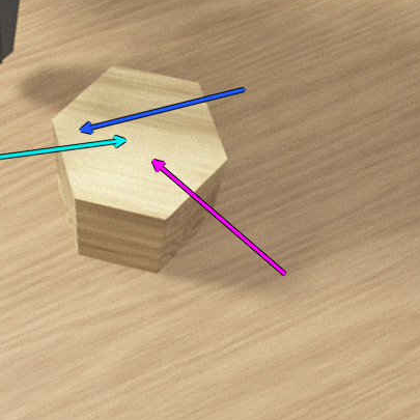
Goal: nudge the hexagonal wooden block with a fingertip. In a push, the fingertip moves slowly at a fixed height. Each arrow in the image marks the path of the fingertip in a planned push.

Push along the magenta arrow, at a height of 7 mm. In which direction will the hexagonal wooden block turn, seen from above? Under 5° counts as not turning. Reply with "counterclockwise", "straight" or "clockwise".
counterclockwise
